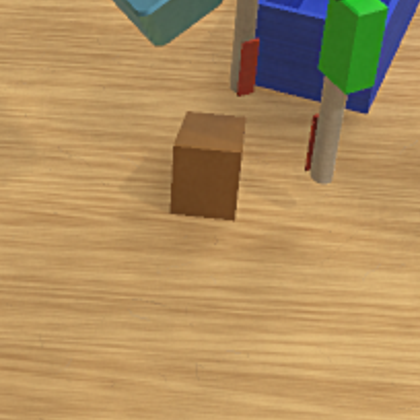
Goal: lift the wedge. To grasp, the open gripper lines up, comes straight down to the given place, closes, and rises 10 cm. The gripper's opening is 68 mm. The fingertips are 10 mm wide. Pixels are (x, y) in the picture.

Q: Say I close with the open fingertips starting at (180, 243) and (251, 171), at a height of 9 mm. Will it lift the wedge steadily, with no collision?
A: No.
